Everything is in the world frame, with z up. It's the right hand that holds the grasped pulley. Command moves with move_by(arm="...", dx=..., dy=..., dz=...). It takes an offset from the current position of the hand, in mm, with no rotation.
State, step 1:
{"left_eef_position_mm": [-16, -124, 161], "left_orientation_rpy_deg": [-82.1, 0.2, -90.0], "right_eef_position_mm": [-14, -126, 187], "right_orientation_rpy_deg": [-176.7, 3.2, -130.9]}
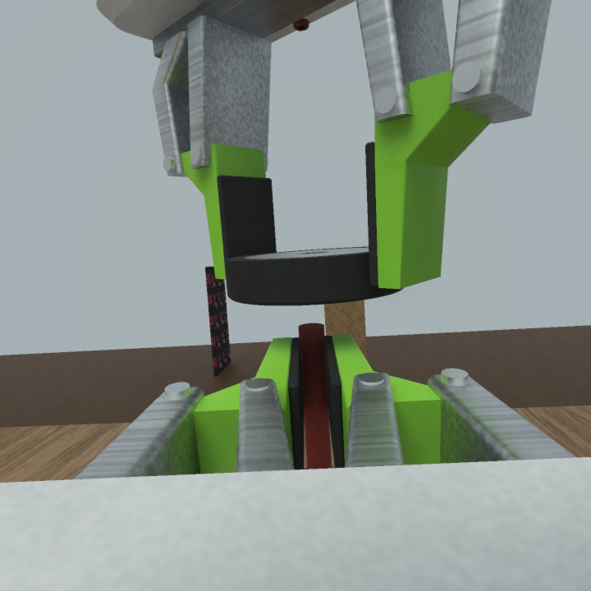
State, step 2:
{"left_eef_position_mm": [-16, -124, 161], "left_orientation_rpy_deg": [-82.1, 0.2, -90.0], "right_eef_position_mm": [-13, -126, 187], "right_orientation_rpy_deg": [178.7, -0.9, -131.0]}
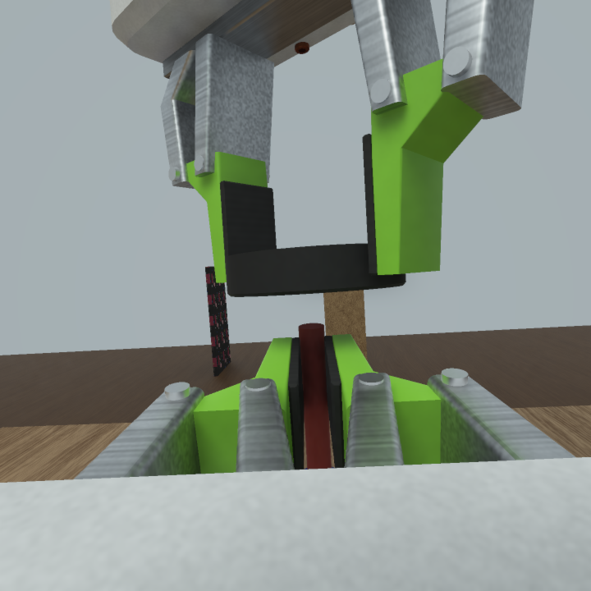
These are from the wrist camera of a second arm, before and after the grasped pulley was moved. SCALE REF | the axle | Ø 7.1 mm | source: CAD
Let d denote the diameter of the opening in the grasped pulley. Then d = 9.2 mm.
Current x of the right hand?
-13

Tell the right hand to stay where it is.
move_by(arm="right", dx=0, dy=0, dz=0)
